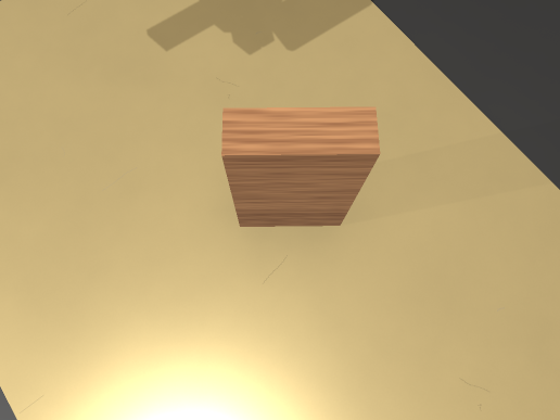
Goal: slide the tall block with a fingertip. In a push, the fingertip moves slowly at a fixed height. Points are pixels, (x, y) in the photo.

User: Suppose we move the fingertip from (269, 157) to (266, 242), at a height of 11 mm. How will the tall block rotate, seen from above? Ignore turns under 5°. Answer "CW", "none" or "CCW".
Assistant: CCW

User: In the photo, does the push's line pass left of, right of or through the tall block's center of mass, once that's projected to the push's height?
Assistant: Left of it

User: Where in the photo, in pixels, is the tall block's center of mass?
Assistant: (293, 179)

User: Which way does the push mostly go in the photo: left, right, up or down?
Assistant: down
